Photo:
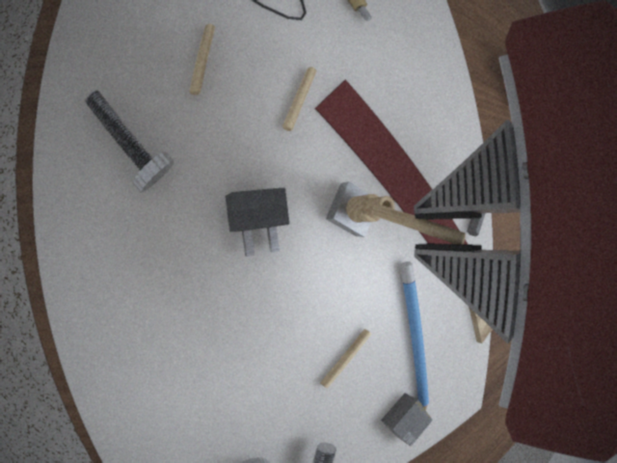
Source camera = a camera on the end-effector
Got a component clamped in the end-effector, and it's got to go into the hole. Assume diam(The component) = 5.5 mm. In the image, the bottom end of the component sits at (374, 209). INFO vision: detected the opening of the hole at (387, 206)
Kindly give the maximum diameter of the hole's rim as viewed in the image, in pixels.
12
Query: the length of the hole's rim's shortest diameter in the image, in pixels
9
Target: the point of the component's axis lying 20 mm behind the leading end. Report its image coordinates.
(415, 223)
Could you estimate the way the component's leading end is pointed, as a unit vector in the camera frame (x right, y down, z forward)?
[-0.73, -0.31, 0.61]
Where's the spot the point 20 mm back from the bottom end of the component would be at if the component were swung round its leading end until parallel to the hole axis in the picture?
(407, 206)
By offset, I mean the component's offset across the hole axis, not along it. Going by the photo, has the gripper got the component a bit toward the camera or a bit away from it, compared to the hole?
A bit toward the camera, 10 mm.
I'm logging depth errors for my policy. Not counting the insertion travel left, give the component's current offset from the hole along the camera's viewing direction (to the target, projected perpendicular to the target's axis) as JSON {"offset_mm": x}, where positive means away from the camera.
{"offset_mm": -10}
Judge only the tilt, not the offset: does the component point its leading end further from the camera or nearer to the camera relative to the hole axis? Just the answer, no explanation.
nearer
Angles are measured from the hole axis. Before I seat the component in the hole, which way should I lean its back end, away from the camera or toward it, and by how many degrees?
Toward the camera, by 22 degrees.
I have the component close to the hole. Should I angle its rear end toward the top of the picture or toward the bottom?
Top
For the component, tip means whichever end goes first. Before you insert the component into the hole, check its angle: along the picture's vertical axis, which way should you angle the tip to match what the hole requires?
Down
